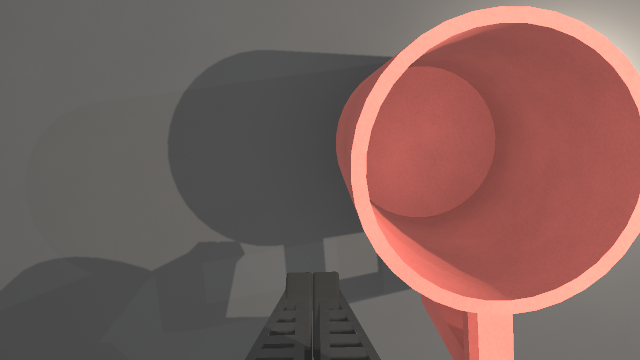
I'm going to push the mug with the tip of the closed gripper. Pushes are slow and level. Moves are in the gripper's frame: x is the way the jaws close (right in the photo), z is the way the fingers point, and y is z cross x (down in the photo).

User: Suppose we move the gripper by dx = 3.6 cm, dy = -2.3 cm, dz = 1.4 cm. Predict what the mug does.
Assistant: It slides along with almost no turn.

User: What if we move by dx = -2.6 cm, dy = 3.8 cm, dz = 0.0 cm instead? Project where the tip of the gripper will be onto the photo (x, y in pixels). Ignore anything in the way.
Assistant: (244, 346)

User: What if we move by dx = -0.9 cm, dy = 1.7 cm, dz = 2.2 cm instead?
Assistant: (291, 262)

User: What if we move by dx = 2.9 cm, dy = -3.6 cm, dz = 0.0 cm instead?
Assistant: (416, 191)

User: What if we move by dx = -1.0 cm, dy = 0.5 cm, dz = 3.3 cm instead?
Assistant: (285, 218)
